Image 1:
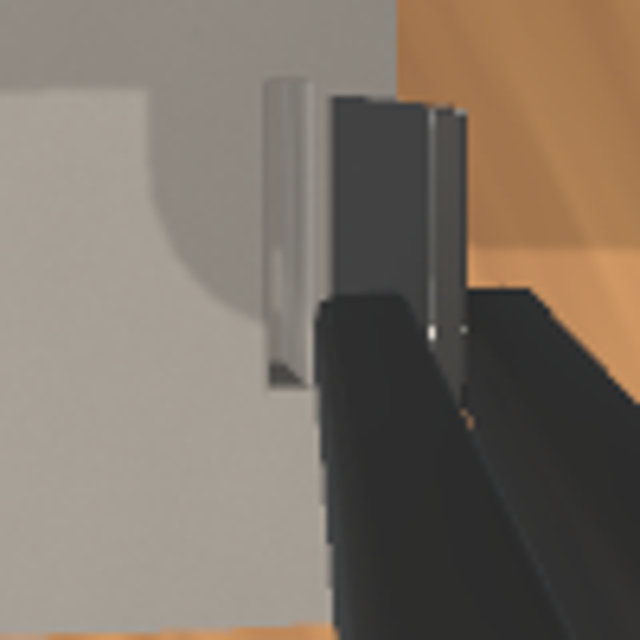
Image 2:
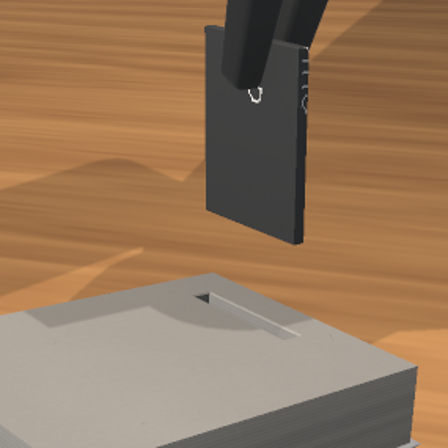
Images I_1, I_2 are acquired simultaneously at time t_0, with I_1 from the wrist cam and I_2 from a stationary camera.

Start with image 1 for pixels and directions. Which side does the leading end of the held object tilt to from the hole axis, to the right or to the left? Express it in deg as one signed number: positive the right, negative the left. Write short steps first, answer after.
Leading end at (344, 258)
30 mm back along its center line: (440, 314)
If it were straight, that would be at (458, 314)
The difference has a component of 17.9 px to the left
At about 16.61 px/mm, that's 17.9 / 16.61 = 1.1 mm
Its back end leans asin(1.1 / 30) = 2° that way, so its leading end points to the right
So: 2
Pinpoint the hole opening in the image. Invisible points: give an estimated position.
(290, 236)
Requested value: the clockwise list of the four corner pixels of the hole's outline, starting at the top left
(268, 83), (311, 82), (310, 386), (268, 388)
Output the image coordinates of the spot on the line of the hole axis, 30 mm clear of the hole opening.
(377, 281)
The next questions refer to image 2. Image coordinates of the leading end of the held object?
(253, 226)
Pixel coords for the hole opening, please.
(245, 314)
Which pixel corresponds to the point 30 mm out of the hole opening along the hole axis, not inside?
(251, 146)
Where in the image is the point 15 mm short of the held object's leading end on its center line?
(253, 140)
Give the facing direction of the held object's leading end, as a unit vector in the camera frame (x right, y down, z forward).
[-0.06, 0.91, 0.41]
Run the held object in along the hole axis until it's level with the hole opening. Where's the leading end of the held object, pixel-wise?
(249, 313)
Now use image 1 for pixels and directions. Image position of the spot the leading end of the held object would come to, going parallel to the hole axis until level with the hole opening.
(301, 237)
